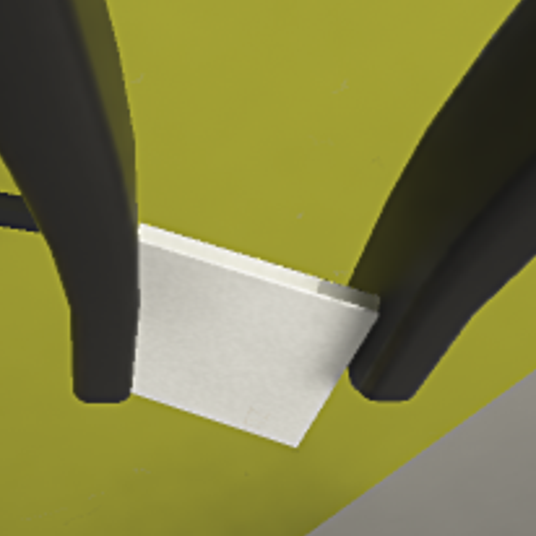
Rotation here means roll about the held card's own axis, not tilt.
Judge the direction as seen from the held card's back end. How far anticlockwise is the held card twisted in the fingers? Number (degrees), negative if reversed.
-20
